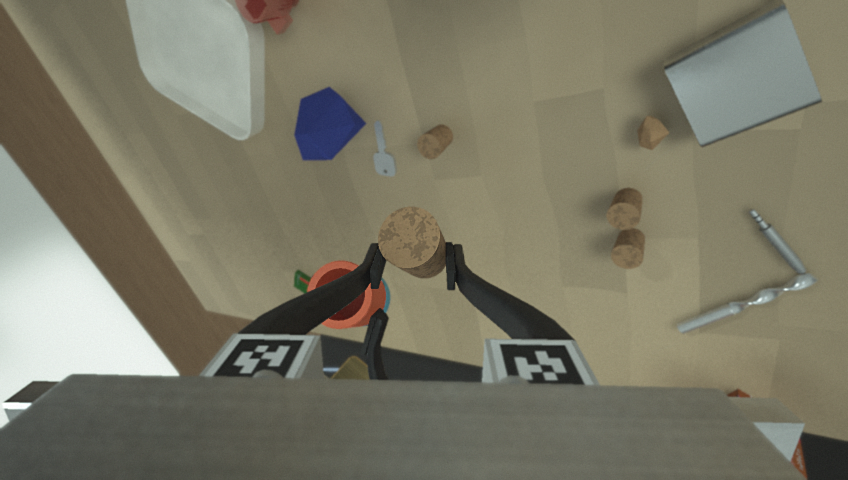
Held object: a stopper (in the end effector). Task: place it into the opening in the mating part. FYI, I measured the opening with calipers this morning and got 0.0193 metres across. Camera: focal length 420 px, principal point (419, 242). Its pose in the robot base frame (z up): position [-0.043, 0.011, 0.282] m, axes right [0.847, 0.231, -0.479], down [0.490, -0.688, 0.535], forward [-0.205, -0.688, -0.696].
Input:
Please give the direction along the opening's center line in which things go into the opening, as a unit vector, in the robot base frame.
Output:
[-0.02, -0.76, -0.65]
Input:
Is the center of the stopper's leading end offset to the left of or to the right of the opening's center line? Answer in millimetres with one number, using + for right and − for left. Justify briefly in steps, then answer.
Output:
Leading end at (425, 255), opening at (339, 294)
Gap along the axis ≈ 1.5 mm
Pushed straight in, it lands at (425, 255)
Its miss has a component of 85.7 px right
Scale that way ≈ 2.68 px/mm
Offset = 85.7 / 2.68 = 32.0 mm
Answer: 32.0
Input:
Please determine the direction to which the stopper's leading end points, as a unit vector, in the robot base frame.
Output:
[0.13, -0.77, -0.62]
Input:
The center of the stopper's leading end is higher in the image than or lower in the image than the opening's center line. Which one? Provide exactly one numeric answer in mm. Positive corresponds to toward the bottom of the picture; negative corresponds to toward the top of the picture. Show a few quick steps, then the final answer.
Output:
Leading end at (425, 255), opening at (339, 294)
Gap along the axis ≈ 1.5 mm
Pushed straight in, it lands at (425, 255)
Its miss has a component of 37.6 px toward the top of the picture
Scale that way ≈ 2.72 px/mm
Offset = 37.6 / 2.72 = 13.8 mm
Answer: -13.8
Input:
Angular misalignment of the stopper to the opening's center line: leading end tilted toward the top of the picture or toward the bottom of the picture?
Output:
down
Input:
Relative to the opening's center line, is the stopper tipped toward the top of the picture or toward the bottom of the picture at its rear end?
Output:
up
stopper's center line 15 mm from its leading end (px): (415, 244)
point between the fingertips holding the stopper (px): (416, 249)
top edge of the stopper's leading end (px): (425, 232)
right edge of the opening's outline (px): (365, 294)
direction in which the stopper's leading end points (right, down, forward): [0.23, 0.26, 0.94]
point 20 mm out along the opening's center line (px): (320, 291)
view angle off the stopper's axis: 19°
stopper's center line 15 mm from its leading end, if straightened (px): (420, 248)
